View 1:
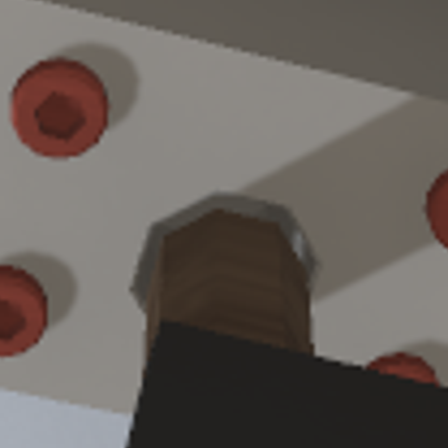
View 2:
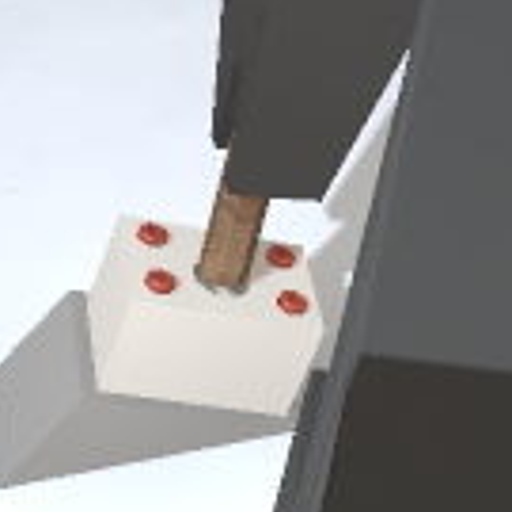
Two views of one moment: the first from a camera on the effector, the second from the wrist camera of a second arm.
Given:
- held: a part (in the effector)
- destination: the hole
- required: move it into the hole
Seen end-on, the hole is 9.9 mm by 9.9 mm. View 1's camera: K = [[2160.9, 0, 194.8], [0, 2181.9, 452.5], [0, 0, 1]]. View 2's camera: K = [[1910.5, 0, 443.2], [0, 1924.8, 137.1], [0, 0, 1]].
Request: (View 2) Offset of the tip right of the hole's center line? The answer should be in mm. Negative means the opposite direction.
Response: -0.2
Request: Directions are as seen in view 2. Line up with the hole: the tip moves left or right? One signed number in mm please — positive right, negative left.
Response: 0.2
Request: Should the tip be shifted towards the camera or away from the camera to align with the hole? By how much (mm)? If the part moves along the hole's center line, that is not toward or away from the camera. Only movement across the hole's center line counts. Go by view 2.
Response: 0.3 mm towards
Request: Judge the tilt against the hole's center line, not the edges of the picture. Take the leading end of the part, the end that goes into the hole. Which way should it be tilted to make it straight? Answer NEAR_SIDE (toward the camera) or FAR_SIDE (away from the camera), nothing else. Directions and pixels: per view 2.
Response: NEAR_SIDE
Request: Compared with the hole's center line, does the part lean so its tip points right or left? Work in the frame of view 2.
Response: Right
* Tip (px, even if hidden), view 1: x=227, y=277
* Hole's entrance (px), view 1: x=226, y=277
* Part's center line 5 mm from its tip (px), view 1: x=227, y=318
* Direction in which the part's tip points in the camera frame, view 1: [0.01, -0.52, 0.85]
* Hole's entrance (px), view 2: x=222, y=277
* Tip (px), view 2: x=222, y=273
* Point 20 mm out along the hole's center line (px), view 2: x=258, y=189
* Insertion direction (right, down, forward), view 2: [-0.37, 0.80, 0.48]
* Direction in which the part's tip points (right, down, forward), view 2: [-0.27, 0.82, 0.51]
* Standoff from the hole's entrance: 0.6 mm
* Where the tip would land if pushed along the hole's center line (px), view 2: x=221, y=276
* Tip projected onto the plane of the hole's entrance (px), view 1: x=226, y=272
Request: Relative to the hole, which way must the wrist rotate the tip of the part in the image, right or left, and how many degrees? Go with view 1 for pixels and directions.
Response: Left, 5 degrees
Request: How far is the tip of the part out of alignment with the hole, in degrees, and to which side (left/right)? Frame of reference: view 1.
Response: 5 degrees, right
